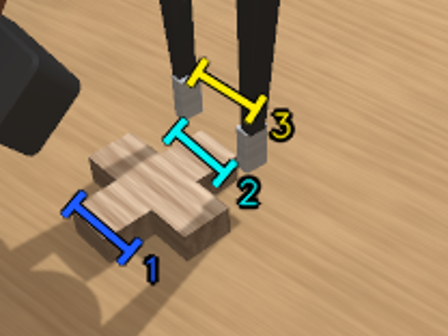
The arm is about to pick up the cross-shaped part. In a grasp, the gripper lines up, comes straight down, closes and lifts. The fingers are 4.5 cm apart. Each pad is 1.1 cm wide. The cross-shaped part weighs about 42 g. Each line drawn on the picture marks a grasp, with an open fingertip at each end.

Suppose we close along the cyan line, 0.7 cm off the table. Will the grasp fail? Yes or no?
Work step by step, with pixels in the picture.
Open fingertips: [175, 131] and [224, 173]
Way in: a finger hits the cross-shaped part at [216, 163].
Answer: Yes
